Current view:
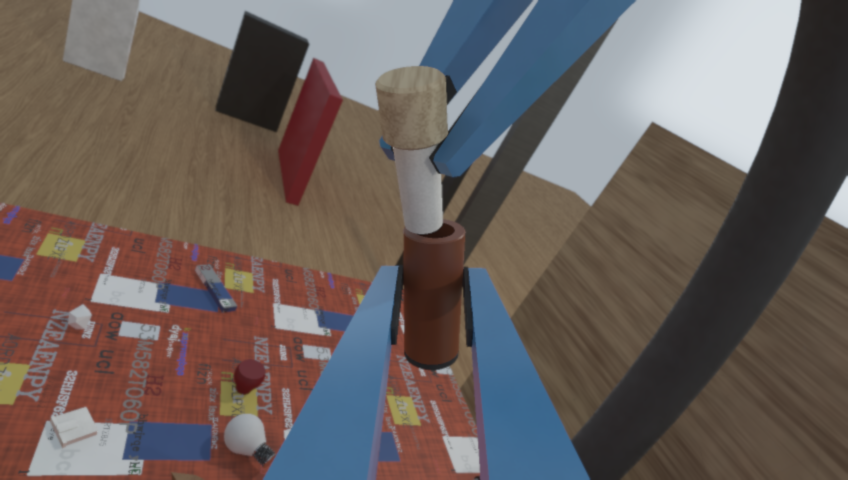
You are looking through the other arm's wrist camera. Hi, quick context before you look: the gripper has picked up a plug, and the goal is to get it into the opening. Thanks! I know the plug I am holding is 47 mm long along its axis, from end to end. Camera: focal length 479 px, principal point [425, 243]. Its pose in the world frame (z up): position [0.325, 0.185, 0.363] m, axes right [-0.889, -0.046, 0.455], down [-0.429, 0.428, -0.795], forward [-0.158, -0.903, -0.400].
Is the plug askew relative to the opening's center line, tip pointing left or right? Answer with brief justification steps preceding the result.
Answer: Tip at [423, 222]
30 mm back along its center line: [415, 135]
If it were straight, that would be at [424, 128]
The difference has a component of 8.8 px left
At about 3.48 px/mm, that's 8.8 / 3.48 = 2.5 mm
Its rear end leans asin(2.5 / 30) = 5° that way, so its tip points right
Final answer: right
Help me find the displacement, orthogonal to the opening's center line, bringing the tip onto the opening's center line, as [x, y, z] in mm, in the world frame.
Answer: [-3.1, -0.9, 1.5]
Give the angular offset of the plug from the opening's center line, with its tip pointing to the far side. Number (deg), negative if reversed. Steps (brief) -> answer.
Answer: If it were straight, the plug would be seen about 67° from end-on
It's seen about 55° from end-on
Its rear end leans 67 - 55 = 12° to the near side, so its tip points to the far side
Final answer: 12
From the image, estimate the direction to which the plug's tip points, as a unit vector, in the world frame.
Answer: [-0.50, -0.22, -0.84]
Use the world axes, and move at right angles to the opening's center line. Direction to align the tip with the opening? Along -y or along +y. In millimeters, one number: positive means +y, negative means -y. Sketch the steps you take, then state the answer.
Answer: Move right ≈ 3.5 mm, along [-0.90, -0.03, 0.44]
Move to the far side ≈ 0.8 mm, along [0.03, -1.00, -0.01]
y: 3.5 × -0.03 + 0.8 × -1.0 = -0.9 mm
Final answer: -0.9
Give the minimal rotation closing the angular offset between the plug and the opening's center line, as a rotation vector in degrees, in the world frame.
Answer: [11, -4, -6]
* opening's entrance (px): [434, 229]
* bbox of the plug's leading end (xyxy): [404, 211, 442, 233]
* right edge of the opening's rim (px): [454, 230]
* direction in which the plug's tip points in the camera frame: [0.07, 0.79, 0.61]
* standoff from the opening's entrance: 2.8 mm
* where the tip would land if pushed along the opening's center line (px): [423, 230]
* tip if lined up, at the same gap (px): [434, 221]
